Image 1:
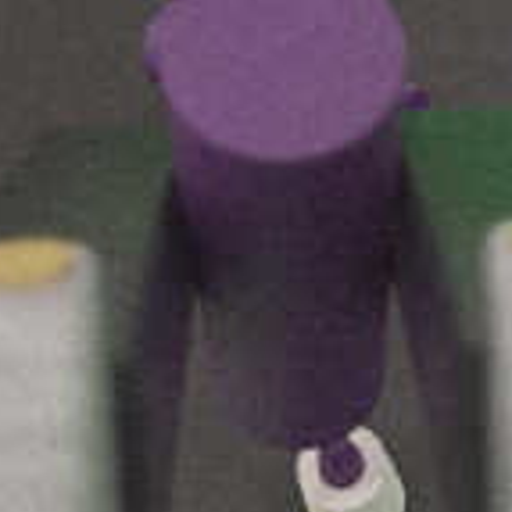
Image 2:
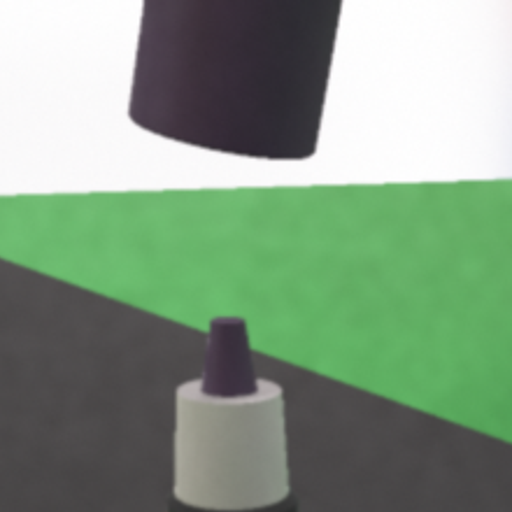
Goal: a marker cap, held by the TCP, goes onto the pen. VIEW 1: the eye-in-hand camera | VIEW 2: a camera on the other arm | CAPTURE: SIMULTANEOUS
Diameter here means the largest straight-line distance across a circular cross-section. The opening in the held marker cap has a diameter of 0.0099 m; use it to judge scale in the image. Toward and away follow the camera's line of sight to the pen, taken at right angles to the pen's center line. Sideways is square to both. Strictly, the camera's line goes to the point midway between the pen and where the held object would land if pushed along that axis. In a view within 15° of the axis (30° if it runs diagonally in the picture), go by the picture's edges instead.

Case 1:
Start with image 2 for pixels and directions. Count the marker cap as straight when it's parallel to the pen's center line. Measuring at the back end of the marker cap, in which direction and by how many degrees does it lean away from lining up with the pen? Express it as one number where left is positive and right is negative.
-10.4°
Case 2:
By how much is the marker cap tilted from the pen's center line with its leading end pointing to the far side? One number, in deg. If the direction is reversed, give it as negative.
3.7
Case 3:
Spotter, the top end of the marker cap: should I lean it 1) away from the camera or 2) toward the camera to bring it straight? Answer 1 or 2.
1
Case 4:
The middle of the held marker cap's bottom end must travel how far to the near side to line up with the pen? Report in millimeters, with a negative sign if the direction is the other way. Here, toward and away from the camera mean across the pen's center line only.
-0.1
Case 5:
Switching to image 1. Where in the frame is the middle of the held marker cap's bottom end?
(298, 368)
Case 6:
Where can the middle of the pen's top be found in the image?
(330, 439)
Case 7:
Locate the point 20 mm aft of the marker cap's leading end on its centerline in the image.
(292, 243)
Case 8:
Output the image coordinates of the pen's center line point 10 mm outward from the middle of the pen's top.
(307, 384)
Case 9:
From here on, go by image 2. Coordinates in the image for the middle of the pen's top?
(227, 320)
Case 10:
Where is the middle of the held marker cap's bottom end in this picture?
(222, 136)
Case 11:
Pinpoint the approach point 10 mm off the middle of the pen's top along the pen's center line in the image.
(224, 179)
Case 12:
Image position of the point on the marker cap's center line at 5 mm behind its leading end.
(234, 63)
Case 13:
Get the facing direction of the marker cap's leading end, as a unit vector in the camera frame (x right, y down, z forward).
[-0.22, 0.90, 0.37]
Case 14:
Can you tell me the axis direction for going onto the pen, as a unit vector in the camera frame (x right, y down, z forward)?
[-0.03, 0.94, 0.35]
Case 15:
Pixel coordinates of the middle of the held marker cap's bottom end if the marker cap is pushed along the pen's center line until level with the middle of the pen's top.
(226, 320)
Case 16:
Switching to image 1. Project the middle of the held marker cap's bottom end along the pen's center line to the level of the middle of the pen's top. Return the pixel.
(329, 441)
